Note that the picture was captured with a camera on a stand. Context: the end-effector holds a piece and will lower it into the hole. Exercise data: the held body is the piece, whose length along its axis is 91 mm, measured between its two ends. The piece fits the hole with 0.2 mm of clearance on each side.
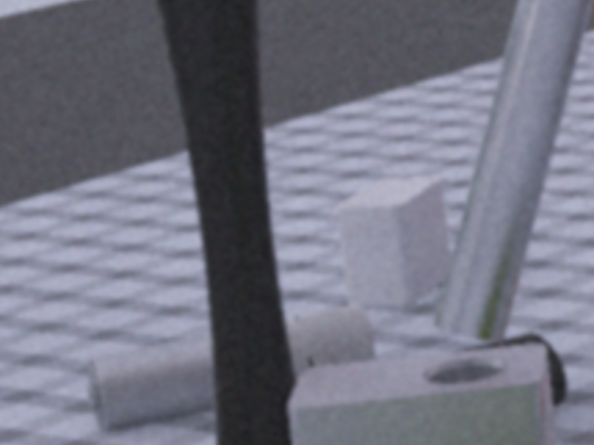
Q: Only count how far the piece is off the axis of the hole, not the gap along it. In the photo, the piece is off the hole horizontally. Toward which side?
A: The right side
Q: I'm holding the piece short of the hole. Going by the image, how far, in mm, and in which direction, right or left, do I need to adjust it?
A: 1.5 mm, left
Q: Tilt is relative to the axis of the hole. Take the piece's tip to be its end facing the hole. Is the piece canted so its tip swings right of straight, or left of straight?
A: Left
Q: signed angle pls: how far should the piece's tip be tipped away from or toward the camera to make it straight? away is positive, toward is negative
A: +7°
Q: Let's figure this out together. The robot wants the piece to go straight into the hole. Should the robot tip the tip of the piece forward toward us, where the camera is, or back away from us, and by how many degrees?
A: Back away from us, 7 degrees.
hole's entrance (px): [465, 370]
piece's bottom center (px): [468, 332]
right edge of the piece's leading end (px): [503, 340]
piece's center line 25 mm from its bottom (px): [501, 209]
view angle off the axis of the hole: 74°
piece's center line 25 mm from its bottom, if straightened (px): [455, 209]
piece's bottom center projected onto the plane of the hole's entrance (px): [472, 367]
